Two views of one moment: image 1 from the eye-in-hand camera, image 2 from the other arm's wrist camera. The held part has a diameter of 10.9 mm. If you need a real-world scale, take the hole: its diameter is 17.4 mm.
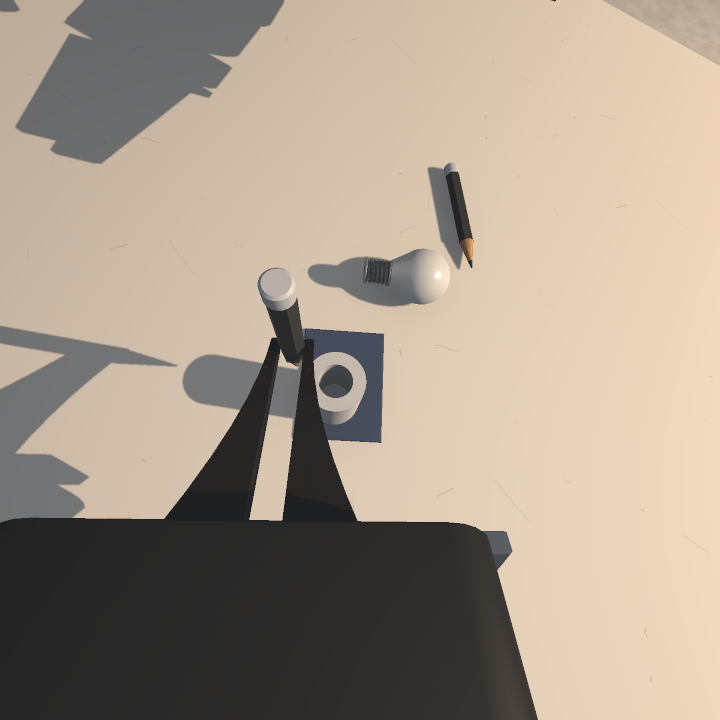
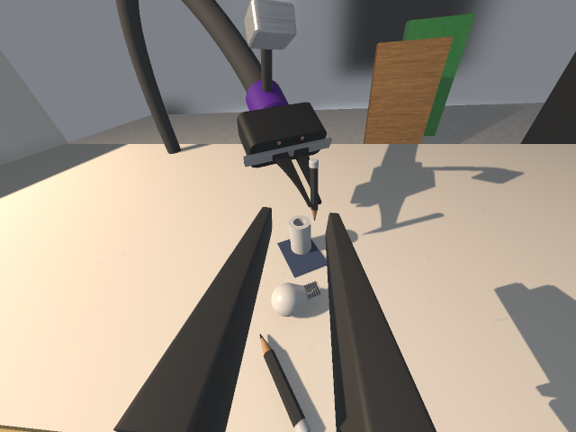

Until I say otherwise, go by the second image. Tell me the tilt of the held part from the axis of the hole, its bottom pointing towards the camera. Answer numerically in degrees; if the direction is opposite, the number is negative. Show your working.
If it were straight, the held part would be seen about 51° from end-on
It's seen about 51° from end-on
Its upper end leans 51 - 51 = 0°
Answer: 0
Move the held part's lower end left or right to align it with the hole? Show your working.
Bottom at (314, 220), hole at (299, 221)
Gap along the axis ≈ 0.1 mm
Pushed straight in, it lands at (314, 220)
Its miss has a component of 15.2 px right
Scale that way ≈ 0.72 px/mm
Offset = 15.2 / 0.72 = 21.1 mm
Answer: Left
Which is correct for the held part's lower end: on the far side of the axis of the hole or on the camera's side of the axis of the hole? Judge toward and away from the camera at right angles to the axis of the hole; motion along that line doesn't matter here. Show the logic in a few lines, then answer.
The second image: bottom at (314, 220), hole at (299, 221)
The first image: bottom at (297, 365), hole at (335, 381)
Let g be the gap along the axis, d the offset away from the second image's camera, and s the offset to the right in the second image
s ≈ 21.0 mm
In the second image it looks 0.6 mm out along the axis: 0.78 g + 0.63 d - 0.03 s = 0.6
In the first image it looks 5.7 mm out along the axis: 0.24 g - 0.91 d + 0.35 s = 5.7
Solving: g = 0.1 mm, d = 1.8 mm
Answer: Far side
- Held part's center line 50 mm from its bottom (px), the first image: (288, 329)
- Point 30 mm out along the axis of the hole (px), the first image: (337, 364)
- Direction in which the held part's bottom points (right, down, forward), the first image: [-0.08, 0.29, 0.95]
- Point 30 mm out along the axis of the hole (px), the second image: (298, 204)
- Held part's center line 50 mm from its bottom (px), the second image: (314, 188)
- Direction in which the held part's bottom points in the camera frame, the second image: [0.07, 0.78, 0.62]
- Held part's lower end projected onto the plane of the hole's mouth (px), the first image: (297, 365)
